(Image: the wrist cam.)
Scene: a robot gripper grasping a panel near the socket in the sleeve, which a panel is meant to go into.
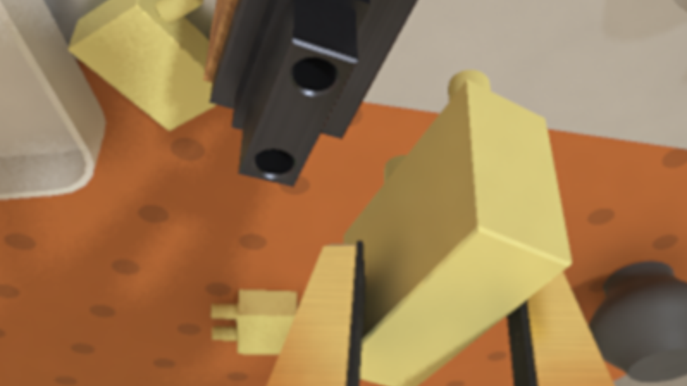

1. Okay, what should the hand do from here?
Swing the panel's tail end 5° to the right and 3° away from the viewer, pivoting on its leading end. Turn it 5° anticlockwise, as seen from its tail end. Move the panel 25.5 mm to the left and 2.2 mm toward the viewer. Then slide it straight in.
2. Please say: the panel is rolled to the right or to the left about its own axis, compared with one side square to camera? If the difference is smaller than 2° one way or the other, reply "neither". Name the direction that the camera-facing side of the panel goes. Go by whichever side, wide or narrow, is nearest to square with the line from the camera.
right
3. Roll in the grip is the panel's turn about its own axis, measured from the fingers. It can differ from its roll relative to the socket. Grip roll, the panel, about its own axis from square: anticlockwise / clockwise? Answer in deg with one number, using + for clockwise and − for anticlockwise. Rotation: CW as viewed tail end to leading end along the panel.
29
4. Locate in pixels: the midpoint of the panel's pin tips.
(433,128)
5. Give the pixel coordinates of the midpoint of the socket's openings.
(293,123)
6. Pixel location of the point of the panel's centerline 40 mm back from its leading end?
(438,310)
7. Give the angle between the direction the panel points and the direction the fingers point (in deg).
0°
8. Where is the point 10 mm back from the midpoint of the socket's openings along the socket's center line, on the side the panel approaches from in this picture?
(291,164)
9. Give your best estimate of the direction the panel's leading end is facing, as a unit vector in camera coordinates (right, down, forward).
[0.01, -0.76, 0.65]
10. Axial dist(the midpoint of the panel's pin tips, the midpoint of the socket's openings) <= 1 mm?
yes
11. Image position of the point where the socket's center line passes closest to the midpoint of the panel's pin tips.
(293,125)
